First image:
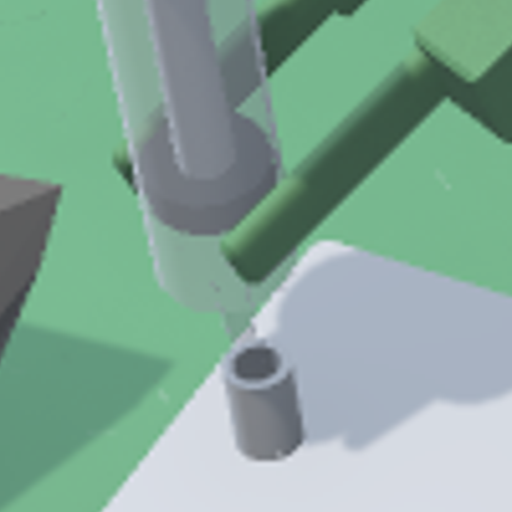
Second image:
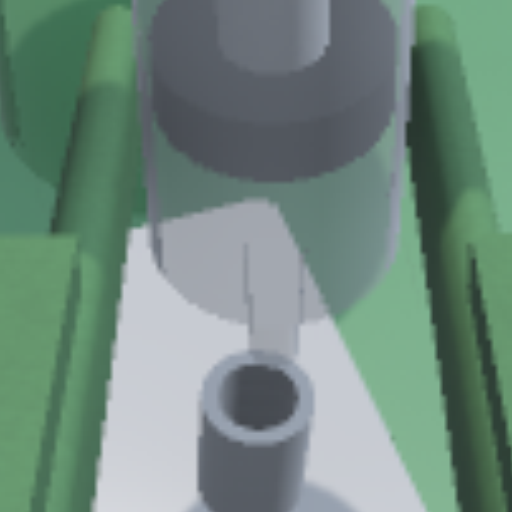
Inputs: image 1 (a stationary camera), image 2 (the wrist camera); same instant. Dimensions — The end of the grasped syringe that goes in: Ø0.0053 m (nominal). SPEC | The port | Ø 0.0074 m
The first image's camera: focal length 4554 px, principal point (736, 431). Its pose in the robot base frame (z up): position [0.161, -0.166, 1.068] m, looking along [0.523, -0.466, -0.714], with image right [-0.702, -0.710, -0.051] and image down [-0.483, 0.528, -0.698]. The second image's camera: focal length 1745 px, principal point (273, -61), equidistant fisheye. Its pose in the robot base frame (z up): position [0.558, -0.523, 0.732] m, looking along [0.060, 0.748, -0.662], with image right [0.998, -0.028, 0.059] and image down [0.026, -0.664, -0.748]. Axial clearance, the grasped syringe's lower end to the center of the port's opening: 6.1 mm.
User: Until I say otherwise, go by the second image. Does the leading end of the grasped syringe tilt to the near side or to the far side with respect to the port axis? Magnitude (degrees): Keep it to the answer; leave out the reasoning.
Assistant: 2.7° to the near side
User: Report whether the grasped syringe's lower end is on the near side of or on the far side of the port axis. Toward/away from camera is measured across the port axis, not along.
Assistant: far side
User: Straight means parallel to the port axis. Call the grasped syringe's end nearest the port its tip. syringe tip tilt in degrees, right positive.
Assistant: 3.8
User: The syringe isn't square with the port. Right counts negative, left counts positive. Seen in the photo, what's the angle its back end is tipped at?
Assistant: 3.8°
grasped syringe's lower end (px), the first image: (241, 333)
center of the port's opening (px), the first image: (256, 363)
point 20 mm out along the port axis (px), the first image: (239, 265)
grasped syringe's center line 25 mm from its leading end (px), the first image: (218, 218)
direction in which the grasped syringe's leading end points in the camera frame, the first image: [0.05, 0.64, 0.77]
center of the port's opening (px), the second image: (258, 396)
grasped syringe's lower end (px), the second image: (274, 350)
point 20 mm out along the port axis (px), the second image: (270, 264)
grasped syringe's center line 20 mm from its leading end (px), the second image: (274, 199)
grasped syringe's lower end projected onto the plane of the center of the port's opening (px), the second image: (270, 388)
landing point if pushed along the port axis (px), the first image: (246, 363)
